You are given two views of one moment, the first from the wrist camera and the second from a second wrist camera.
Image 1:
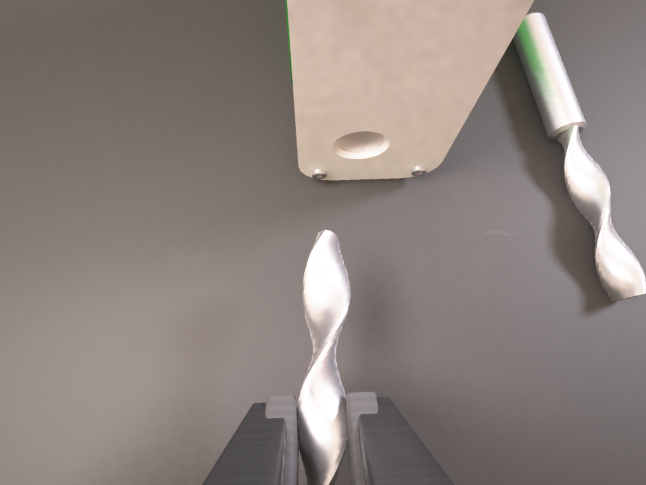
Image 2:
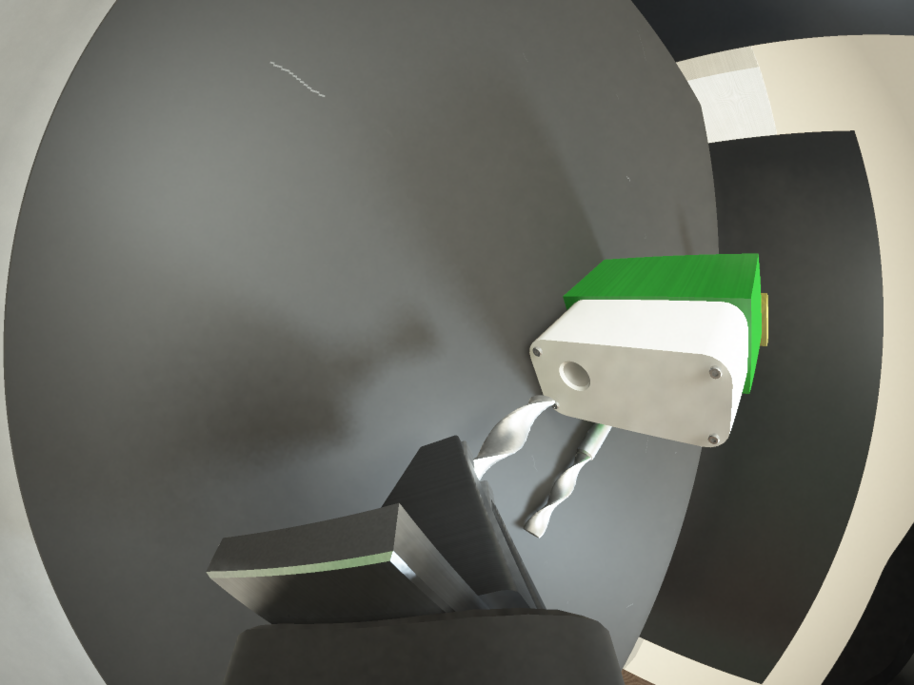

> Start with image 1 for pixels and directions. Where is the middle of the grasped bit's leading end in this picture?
(328, 239)

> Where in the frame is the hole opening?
(360, 145)

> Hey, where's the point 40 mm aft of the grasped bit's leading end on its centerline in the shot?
(321, 437)

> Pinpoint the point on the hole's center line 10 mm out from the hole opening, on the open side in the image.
(363, 183)

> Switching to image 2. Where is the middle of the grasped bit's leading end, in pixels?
(541, 401)

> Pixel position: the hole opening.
(574, 376)

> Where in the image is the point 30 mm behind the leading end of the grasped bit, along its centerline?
(482, 462)

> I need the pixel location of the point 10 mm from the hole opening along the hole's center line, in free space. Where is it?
(560, 392)

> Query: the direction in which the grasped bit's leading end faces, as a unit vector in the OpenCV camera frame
[0.66, -0.47, 0.59]

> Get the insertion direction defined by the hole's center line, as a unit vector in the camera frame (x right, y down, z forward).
[0.69, -0.53, 0.49]

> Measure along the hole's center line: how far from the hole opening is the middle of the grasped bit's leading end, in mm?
25 mm

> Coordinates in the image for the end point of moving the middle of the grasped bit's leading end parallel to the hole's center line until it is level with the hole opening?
(581, 357)

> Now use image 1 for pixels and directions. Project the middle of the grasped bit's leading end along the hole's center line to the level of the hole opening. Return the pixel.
(323, 135)

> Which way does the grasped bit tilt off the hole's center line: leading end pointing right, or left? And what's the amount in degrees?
right, 4.0°

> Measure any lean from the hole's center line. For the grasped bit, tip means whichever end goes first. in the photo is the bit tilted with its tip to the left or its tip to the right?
right

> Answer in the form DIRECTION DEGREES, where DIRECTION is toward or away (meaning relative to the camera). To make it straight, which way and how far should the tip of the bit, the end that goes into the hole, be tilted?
toward 5.3

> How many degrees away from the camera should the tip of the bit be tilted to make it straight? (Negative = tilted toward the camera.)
-5.3°

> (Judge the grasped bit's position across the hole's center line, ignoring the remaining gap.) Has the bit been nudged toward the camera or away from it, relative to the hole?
Toward it
